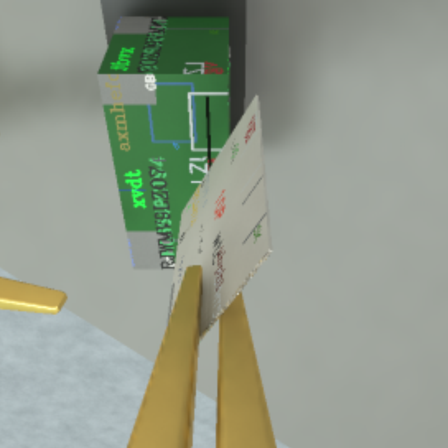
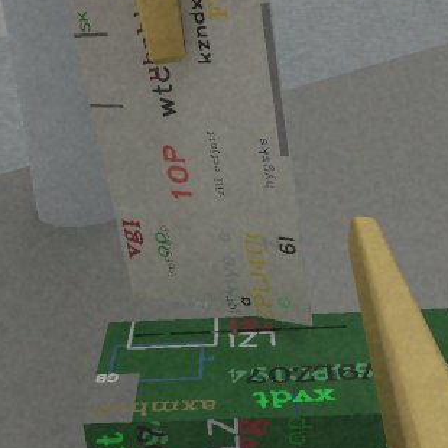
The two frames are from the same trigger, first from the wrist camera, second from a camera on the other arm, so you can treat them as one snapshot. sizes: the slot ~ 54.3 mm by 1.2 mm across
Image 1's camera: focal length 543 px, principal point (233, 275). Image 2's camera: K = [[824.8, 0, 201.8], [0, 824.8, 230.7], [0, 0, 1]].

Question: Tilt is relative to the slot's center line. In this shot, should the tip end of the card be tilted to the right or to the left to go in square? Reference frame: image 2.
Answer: It should be tilted to the left.
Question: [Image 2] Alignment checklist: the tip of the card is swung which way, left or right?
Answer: right
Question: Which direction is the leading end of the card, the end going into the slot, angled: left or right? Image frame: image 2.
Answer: right
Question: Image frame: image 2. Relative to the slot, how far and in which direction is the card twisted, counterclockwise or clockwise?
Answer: It's twisted 31° clockwise.
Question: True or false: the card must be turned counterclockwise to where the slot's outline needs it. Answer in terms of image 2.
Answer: True
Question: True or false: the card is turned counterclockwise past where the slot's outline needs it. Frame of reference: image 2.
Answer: False
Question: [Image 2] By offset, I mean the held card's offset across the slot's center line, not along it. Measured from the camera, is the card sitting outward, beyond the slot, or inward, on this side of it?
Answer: Outward
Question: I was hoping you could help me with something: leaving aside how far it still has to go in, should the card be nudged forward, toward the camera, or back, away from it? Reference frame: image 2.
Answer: forward
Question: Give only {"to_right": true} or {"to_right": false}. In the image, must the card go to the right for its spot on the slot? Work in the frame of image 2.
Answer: {"to_right": true}
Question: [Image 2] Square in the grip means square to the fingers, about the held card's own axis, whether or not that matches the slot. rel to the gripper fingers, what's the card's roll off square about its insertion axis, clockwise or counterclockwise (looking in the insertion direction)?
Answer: clockwise
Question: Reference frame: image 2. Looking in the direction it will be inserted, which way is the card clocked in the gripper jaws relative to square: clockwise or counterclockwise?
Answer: Clockwise
